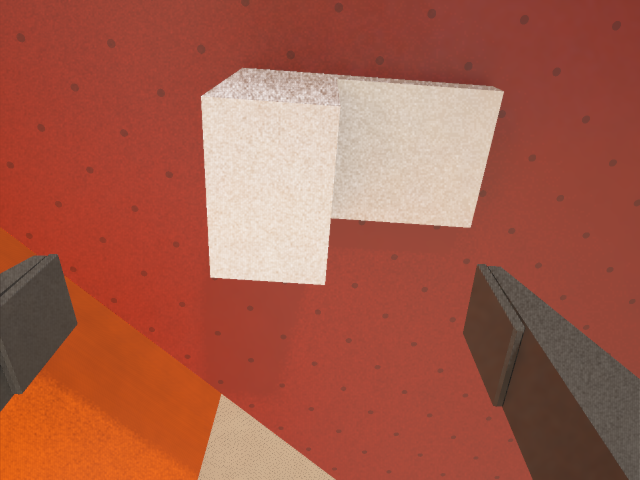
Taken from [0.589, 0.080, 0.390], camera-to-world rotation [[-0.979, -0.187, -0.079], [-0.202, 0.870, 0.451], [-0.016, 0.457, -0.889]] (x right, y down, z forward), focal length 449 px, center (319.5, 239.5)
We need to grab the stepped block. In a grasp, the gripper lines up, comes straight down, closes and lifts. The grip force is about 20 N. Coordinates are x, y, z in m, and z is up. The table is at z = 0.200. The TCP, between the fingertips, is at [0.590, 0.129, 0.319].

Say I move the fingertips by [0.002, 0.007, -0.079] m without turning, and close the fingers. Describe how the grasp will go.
It's held firmly, and lifts cleanly.
